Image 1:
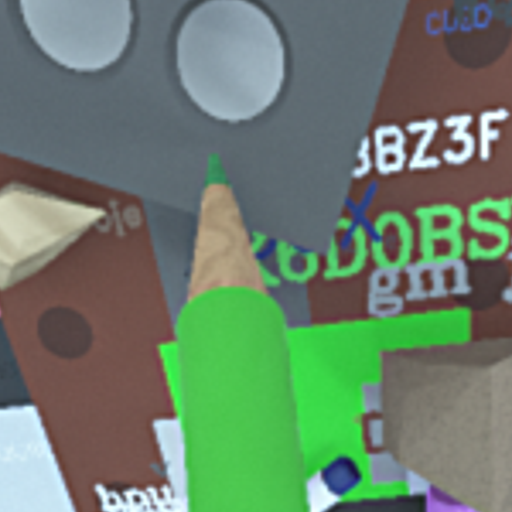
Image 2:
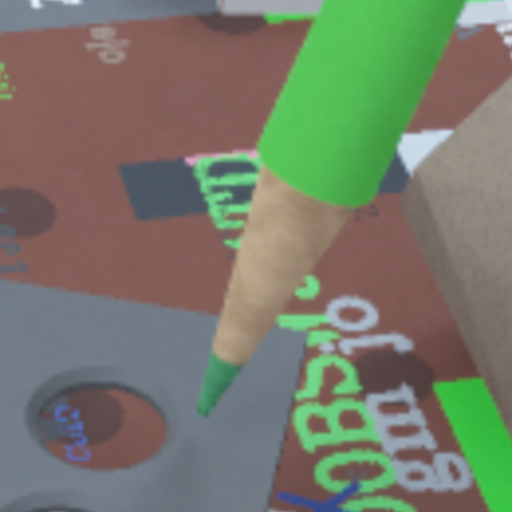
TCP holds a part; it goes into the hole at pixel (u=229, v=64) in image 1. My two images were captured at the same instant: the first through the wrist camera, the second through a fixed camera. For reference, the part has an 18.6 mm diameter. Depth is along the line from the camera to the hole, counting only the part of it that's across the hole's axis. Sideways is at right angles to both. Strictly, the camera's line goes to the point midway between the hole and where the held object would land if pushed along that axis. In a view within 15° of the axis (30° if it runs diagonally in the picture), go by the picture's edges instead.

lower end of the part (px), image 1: [214, 157]
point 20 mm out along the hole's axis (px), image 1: [218, 93]
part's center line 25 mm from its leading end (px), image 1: [223, 249]
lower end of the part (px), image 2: [202, 413]
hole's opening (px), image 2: [102, 417]
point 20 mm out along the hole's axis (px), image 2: [108, 315]
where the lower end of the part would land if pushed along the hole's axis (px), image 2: [200, 429]
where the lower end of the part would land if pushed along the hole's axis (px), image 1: [215, 152]
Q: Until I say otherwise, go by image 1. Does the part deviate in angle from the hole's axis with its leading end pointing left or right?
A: left
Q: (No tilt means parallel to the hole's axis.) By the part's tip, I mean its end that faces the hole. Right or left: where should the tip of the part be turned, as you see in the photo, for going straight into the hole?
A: right
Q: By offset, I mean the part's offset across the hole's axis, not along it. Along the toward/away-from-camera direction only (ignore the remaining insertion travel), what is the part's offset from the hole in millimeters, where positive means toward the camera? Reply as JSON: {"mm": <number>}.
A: {"mm": -14.8}
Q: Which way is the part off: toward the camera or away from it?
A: Away from the camera, 14.8 mm.
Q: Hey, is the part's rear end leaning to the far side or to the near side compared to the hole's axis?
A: far side
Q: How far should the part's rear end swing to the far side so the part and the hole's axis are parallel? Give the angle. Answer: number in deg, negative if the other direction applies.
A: -15
